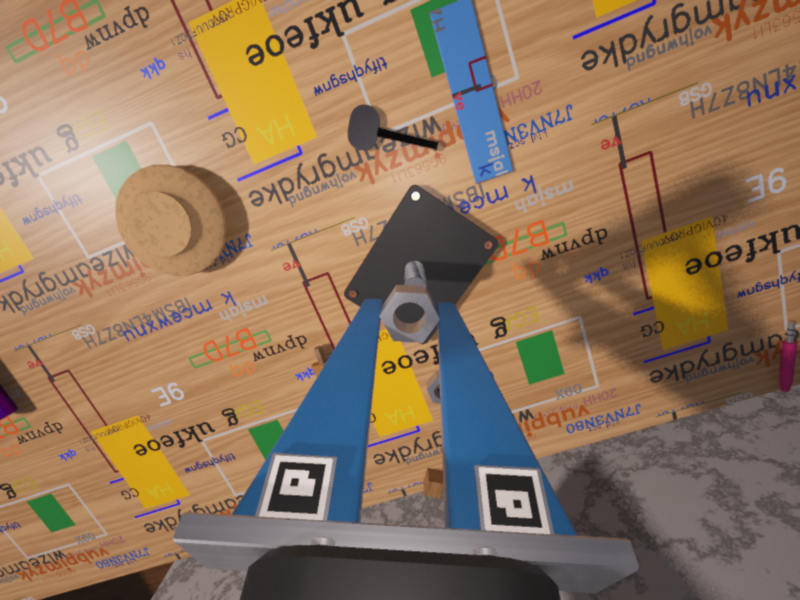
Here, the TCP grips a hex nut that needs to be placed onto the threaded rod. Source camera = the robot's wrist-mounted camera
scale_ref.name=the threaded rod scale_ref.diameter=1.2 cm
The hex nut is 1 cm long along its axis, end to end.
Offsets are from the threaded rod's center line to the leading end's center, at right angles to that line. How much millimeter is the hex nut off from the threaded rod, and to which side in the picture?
3.0 mm to the left

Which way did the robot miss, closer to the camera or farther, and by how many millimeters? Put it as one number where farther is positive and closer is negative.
-5.2 mm

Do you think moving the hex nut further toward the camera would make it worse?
Yes

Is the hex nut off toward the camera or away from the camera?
toward the camera
